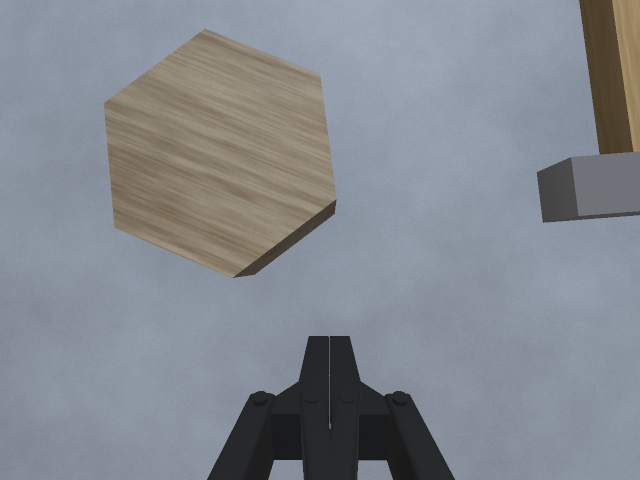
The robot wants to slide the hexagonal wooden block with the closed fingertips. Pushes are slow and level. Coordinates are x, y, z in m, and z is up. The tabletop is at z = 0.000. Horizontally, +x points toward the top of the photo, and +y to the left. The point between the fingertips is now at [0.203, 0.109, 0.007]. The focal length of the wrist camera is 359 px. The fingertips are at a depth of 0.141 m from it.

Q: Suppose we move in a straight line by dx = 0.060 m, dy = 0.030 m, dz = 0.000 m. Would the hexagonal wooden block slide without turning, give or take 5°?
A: Yes.

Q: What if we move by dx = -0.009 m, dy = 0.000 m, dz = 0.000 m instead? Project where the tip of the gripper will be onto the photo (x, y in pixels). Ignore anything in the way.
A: [329, 379]
